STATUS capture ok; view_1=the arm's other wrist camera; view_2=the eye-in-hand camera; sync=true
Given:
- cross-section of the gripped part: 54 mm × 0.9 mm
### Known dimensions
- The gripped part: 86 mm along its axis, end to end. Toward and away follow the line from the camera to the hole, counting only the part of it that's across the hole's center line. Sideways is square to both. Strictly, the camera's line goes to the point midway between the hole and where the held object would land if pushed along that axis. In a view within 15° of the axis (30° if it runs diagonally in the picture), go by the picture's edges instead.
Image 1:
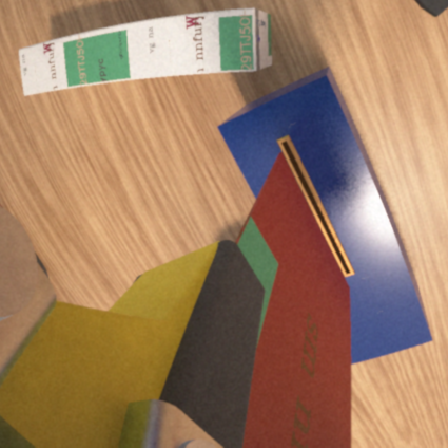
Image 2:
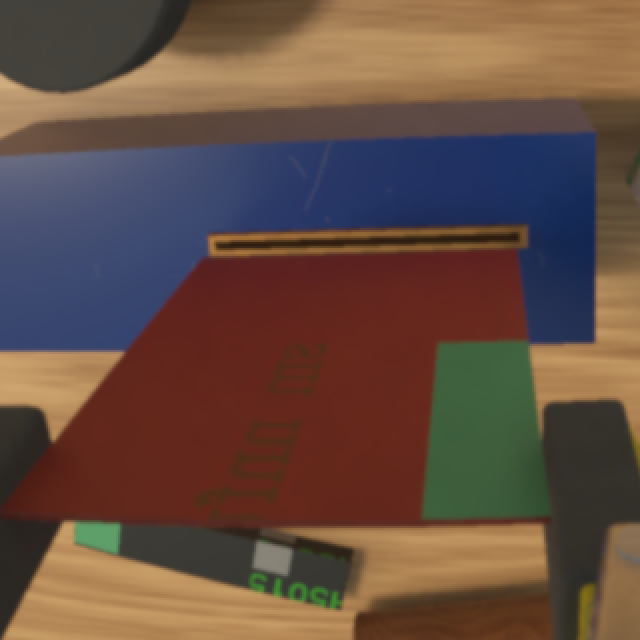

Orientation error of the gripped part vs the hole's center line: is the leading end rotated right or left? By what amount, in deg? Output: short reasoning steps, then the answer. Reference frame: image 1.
Leading end at (317, 226)
50 mm back along its center line: (304, 341)
If it were straight, that would be at (305, 342)
The difference has a component of 0.7 px left
At about 4.85 px/mm, that's 0.7 / 4.85 = 0.1 mm
Its tail end leans asin(0.1 / 50) = 0° that way
=> 0 degrees
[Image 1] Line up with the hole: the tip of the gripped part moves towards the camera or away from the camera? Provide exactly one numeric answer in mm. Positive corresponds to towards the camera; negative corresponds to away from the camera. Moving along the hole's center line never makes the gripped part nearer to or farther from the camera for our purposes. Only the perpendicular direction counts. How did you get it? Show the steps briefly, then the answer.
Image 1: leading end at (317, 226), hole at (319, 213)
Image 2: leading end at (357, 255), hole at (364, 241)
Let g be the gap along the axis, d the offset away from image 1's camera, and s the offset to the right in image 1
s ≈ 0.1 mm
In image 1 it looks 4.2 mm out along the axis: 0.45 g + 0.89 d = 4.2
In image 2 it looks -0.4 mm across the axis (right is positive): -0.99 d - 0.11 s = -0.4
Solving: g = 8.6 mm, d = 0.4 mm
=> 0.4
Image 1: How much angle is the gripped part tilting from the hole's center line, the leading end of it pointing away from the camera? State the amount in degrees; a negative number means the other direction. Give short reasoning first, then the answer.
Leading end at (317, 226)
50 mm back along its center line: (304, 341)
If it were straight, that would be at (305, 342)
The difference has a component of 0.6 px towards the camera
At about 3.21 px/mm, that's 0.6 / 3.21 = 0.2 mm
Its tail end leans asin(0.2 / 50) = 0° that way
=> 0
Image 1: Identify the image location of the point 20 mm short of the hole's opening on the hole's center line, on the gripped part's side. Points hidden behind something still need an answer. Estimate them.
(315, 244)
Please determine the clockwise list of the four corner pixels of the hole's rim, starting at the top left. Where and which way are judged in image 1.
(281, 144), (287, 141), (350, 272), (345, 273)
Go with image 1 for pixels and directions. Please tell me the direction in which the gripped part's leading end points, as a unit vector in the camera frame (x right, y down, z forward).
[0.09, -0.40, 0.91]
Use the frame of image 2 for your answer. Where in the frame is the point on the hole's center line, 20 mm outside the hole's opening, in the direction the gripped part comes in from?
(351, 277)
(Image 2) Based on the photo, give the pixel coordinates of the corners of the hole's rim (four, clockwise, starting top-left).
(216, 240), (517, 232), (517, 242), (217, 250)
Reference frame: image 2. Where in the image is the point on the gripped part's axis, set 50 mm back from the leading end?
(314, 372)
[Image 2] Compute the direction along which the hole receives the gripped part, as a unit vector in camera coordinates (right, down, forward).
[0.02, -0.28, 0.96]
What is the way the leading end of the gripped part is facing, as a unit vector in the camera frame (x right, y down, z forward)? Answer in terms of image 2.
[0.01, -0.28, 0.96]
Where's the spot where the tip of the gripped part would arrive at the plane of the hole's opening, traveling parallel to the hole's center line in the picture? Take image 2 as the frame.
(362, 241)
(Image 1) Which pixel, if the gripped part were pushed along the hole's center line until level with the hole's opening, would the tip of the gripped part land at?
(319, 214)
